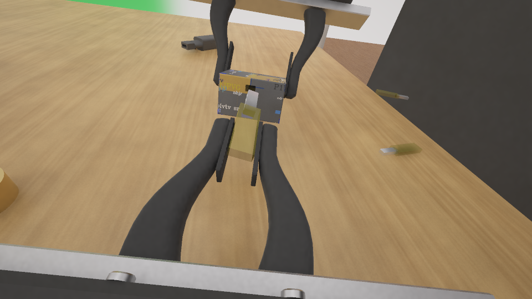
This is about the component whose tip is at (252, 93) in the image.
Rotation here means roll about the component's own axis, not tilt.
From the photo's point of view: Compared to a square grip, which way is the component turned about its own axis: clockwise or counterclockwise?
Clockwise

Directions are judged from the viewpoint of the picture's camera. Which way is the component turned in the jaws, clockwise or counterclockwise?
Clockwise
